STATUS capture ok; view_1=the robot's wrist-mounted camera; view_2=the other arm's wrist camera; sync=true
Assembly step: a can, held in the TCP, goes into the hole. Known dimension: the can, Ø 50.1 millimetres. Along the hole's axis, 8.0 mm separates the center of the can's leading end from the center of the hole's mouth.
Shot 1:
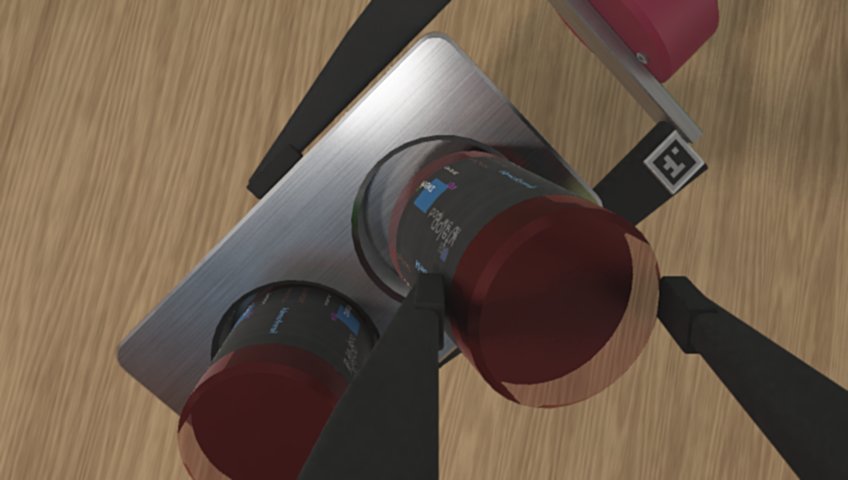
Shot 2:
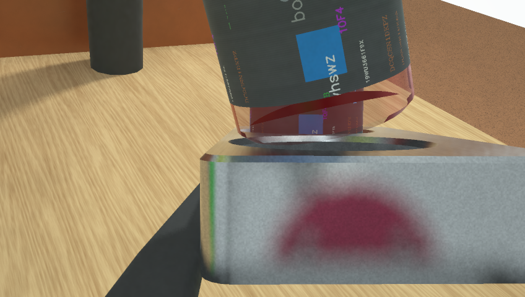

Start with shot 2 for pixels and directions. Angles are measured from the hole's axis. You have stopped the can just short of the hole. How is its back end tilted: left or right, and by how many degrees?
Left, 11.7°
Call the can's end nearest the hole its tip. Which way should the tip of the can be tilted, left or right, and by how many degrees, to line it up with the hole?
Left, 11.7 degrees
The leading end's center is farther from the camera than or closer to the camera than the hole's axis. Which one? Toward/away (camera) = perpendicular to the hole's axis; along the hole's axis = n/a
Closer
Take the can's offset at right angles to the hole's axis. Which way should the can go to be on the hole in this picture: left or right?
right
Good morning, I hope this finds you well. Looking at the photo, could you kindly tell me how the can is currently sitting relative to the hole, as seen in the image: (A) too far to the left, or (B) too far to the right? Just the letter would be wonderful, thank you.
A
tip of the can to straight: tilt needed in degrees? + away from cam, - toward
-14.9°
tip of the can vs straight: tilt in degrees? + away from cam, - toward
+14.9°
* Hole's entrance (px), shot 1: (444, 227)
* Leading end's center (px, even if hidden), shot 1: (463, 228)
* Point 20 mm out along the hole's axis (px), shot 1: (444, 245)
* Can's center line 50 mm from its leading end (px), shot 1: (532, 283)
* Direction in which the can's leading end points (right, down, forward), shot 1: [-0.31, -0.29, 0.90]
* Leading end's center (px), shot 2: (323, 114)
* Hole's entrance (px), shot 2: (329, 141)
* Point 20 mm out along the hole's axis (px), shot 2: (331, 73)
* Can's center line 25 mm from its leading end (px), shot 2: (306, 26)
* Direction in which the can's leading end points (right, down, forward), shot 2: [0.23, 0.92, 0.30]
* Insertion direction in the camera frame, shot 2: [0.00, 1.00, 0.09]
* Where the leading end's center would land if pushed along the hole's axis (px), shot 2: (323, 142)
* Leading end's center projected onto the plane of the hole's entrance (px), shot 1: (462, 221)
